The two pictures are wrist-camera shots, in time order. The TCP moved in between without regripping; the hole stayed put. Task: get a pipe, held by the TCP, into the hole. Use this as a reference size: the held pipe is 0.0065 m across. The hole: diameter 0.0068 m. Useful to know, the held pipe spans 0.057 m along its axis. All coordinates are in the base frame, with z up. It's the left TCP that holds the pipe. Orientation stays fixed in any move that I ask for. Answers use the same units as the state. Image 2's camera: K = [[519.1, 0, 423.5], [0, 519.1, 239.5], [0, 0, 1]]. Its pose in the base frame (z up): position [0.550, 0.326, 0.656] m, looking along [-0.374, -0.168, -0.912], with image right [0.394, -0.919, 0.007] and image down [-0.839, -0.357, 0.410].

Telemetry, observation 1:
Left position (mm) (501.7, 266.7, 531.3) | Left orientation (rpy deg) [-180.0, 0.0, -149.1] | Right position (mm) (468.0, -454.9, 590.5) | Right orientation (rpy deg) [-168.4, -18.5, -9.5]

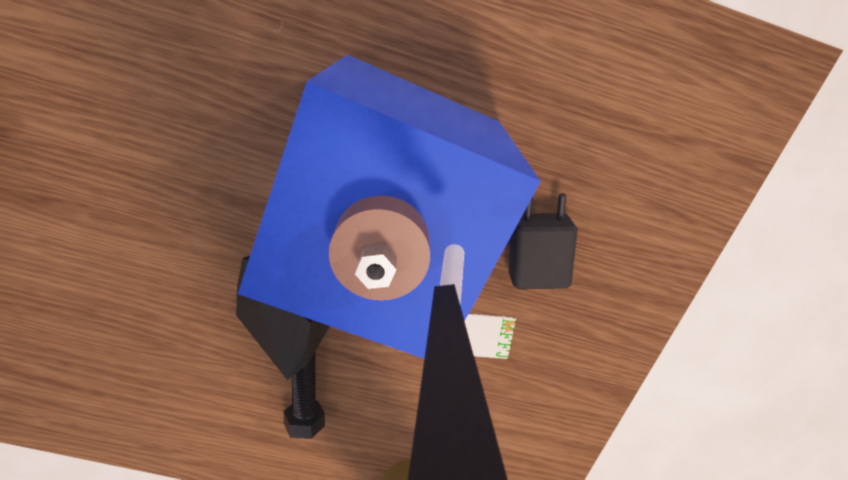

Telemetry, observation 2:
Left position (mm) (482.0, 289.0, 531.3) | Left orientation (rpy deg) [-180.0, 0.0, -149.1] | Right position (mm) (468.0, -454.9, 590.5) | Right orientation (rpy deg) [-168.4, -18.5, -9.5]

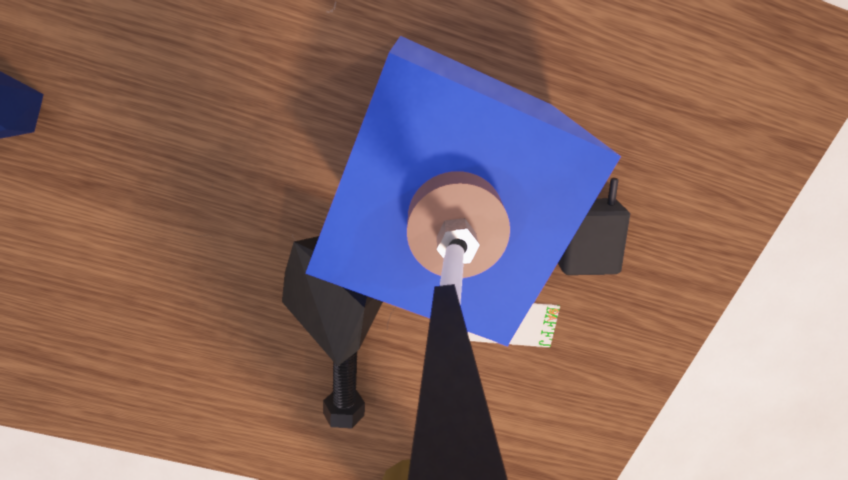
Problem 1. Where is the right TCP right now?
(468.0, -454.9, 590.5)
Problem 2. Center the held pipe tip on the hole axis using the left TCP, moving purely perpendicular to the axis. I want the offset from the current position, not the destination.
(0.8, -1.3, 0.0)
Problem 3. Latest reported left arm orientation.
[-180.0, 0.0, -149.1]
